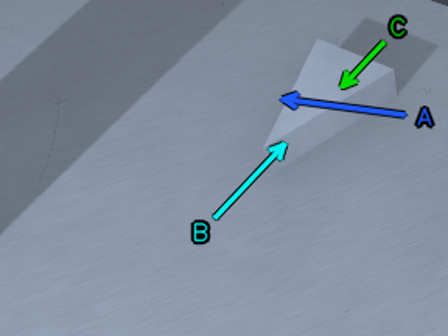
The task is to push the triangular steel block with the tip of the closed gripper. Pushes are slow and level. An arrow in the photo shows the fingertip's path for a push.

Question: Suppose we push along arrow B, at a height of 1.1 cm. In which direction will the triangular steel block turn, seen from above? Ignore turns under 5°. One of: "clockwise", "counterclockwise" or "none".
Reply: none
